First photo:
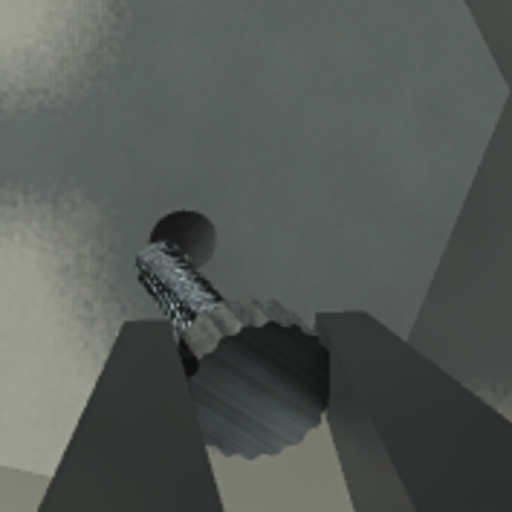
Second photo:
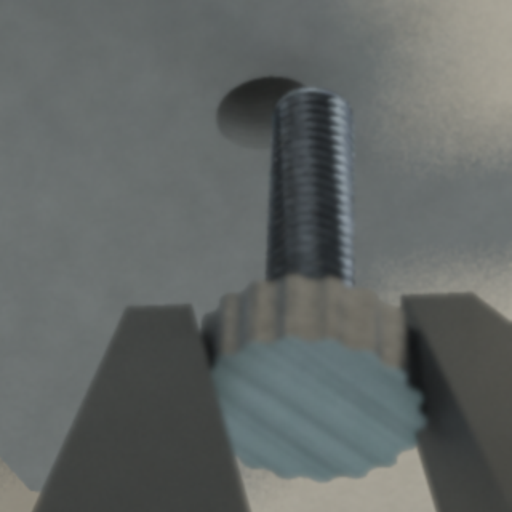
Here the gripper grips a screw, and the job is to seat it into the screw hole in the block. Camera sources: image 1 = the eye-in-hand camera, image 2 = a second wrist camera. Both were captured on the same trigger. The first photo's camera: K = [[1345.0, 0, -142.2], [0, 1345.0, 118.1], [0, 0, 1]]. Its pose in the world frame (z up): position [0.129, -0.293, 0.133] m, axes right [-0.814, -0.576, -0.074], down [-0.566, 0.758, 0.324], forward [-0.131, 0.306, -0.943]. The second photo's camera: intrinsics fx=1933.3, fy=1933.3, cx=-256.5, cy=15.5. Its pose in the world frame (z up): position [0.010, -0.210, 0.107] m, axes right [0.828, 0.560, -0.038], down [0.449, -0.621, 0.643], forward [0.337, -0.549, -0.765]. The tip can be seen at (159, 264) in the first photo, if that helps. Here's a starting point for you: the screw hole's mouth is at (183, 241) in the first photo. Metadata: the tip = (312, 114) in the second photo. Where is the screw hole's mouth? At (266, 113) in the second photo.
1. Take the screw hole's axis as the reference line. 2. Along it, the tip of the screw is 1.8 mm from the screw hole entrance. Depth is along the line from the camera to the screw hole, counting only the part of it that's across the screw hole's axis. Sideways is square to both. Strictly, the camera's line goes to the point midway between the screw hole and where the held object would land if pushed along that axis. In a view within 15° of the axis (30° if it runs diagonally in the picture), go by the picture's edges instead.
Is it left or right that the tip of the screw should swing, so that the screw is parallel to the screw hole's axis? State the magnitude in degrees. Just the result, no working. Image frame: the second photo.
11° left

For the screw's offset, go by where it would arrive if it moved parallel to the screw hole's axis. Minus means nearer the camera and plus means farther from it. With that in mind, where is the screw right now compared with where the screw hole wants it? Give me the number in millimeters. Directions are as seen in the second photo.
-0.7 mm

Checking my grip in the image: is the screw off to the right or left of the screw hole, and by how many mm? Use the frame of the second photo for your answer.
Right, 2.7 mm

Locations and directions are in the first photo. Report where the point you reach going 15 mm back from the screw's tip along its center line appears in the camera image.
(219, 339)

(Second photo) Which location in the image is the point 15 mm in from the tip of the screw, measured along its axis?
(309, 292)

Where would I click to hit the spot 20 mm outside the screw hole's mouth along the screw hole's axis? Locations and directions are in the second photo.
(326, 357)

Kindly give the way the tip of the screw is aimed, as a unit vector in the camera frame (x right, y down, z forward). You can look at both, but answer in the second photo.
[0.23, -0.64, 0.74]

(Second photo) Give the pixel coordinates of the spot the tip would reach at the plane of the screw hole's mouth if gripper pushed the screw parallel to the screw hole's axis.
(307, 94)

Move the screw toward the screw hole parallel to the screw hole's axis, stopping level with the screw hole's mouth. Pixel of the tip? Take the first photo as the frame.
(156, 256)
